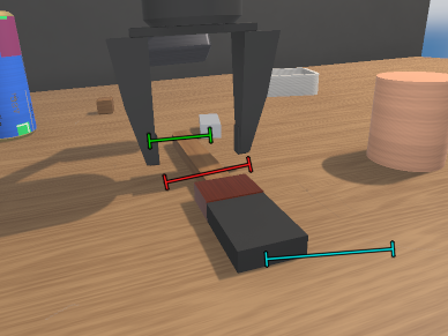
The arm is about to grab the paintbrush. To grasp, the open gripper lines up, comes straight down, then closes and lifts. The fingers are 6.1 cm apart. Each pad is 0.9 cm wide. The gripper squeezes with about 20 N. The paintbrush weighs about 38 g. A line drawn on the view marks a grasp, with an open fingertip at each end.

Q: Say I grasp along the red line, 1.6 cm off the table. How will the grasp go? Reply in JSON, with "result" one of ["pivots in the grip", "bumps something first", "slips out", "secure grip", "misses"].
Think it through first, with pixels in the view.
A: Open fingertips: [165, 182] and [249, 164]
Way in: clear.
Between the pads: nothing. They close 0.3 cm short of it.
Answer: {"result": "misses"}
